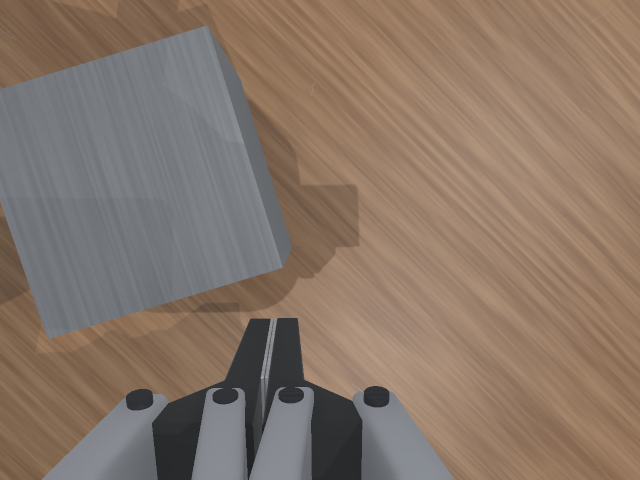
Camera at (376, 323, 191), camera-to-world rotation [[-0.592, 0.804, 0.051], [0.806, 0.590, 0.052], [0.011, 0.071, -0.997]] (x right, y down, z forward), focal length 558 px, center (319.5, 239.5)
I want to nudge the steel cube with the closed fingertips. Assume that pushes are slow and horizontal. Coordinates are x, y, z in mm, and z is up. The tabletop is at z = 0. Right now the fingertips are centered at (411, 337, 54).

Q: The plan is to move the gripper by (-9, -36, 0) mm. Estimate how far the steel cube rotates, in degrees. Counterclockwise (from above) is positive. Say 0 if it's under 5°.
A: 0

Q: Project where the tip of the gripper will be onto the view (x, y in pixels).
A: (177, 233)
